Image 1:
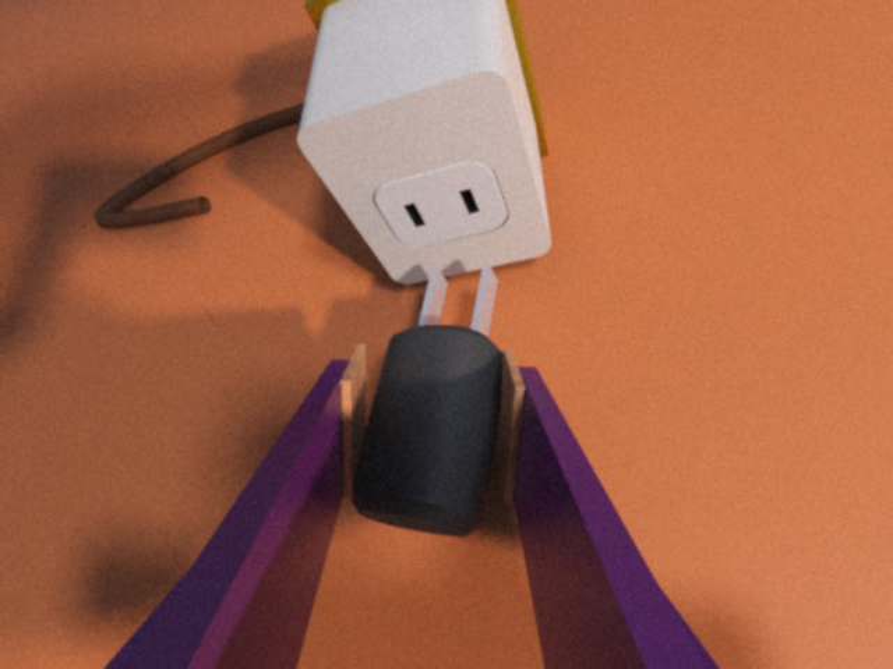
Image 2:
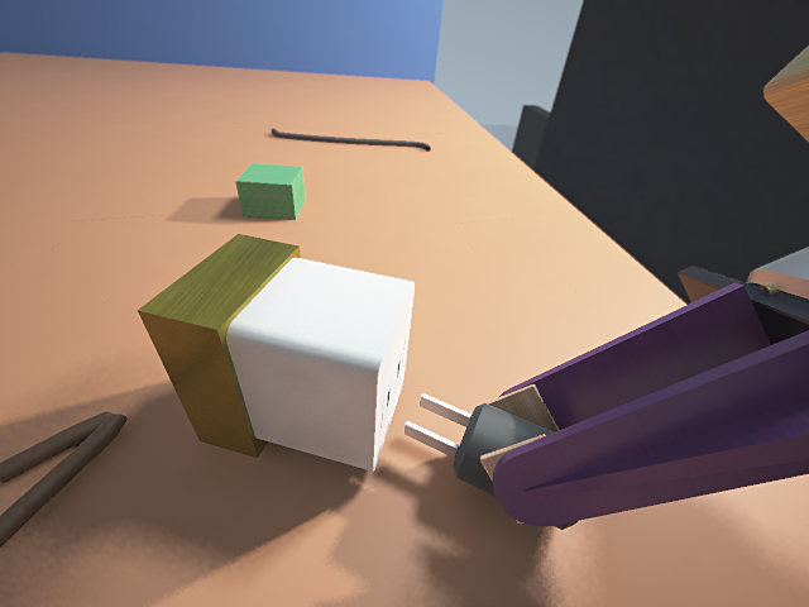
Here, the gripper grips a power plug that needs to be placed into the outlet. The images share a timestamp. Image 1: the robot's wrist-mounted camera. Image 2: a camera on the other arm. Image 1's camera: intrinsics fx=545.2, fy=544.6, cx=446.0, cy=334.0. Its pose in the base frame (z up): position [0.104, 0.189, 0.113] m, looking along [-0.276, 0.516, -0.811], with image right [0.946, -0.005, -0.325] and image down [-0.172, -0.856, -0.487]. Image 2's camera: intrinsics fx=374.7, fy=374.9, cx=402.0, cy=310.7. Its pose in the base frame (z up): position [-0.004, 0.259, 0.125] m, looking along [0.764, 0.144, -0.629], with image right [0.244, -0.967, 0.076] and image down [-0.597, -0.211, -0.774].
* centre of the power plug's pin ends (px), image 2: (413, 412)
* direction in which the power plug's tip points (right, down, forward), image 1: [0.19, -0.88, 0.44]
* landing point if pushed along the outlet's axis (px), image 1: (464, 247)
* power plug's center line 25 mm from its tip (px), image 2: (481, 444)

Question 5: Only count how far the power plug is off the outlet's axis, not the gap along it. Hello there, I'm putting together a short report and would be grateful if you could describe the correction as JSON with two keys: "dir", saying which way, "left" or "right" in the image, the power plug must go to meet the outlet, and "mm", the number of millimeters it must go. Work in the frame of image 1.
{"dir": "left", "mm": 5}

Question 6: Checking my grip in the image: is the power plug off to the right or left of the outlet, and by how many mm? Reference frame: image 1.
Right, 5 mm
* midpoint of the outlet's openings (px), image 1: (441, 208)
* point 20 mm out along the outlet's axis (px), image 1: (442, 282)

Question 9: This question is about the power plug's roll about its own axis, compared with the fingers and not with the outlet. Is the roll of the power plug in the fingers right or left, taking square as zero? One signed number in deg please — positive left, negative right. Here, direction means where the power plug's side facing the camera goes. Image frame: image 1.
24
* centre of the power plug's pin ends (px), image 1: (465, 273)
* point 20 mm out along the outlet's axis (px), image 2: (453, 397)

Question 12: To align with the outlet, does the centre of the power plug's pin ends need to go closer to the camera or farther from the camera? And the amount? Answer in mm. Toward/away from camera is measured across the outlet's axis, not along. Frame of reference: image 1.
closer, 13 mm

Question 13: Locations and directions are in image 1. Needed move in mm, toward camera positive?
13 mm

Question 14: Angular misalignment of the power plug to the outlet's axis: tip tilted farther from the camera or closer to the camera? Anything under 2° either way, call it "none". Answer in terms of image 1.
closer

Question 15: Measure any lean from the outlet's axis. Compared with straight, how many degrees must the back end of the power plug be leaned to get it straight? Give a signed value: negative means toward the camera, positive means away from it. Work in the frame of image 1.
-4°
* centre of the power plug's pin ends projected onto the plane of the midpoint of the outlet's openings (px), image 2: (391, 407)
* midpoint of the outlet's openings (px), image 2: (393, 382)
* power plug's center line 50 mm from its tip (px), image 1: (419, 488)
